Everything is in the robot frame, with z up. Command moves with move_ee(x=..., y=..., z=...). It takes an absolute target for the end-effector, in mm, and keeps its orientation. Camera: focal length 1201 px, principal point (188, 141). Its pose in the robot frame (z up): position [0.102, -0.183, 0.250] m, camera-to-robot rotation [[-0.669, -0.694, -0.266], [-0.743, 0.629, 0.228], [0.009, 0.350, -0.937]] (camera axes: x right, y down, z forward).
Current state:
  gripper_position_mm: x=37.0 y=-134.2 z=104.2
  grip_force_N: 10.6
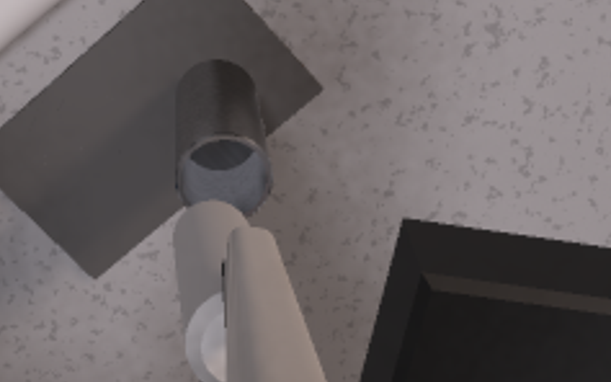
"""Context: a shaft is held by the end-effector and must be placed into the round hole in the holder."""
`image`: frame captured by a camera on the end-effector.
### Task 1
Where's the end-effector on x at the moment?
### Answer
37.0 mm
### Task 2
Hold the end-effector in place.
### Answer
move_ee(x=37.0, y=-134.2, z=104.2)
